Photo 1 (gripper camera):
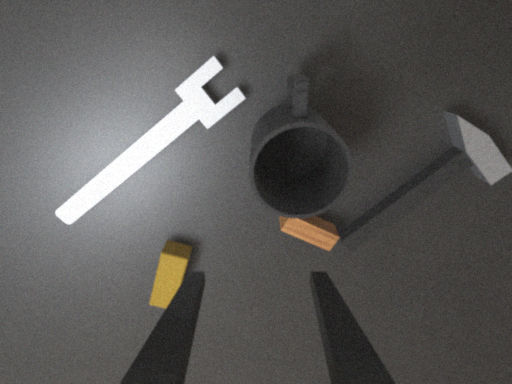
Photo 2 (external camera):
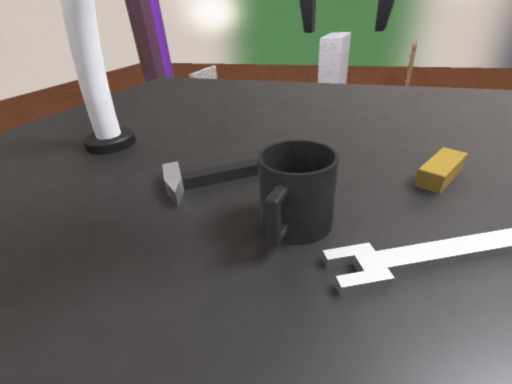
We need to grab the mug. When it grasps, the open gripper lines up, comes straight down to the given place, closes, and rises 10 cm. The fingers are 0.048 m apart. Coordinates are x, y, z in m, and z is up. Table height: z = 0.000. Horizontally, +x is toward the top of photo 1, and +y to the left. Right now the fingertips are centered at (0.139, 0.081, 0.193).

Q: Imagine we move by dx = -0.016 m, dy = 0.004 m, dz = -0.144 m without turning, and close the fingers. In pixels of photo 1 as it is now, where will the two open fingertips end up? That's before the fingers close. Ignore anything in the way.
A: (226, 181) and (279, 181)

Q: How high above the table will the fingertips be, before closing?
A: 0.049 m

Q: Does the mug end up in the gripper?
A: Yes

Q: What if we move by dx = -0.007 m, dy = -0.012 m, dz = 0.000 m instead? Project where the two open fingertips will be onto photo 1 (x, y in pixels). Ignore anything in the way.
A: (231, 288) and (334, 288)

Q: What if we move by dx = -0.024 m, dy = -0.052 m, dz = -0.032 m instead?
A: (304, 270) and (386, 270)
